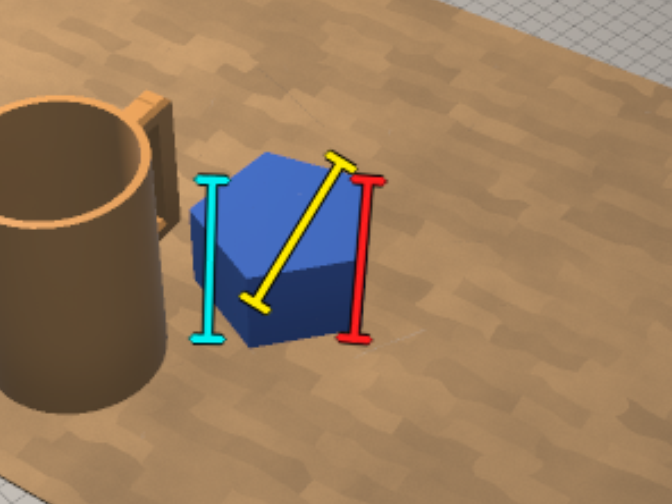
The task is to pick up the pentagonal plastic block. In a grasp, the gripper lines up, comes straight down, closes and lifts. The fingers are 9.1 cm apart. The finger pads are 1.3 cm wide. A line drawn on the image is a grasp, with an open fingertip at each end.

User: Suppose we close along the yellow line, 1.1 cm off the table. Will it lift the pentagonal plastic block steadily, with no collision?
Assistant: No.
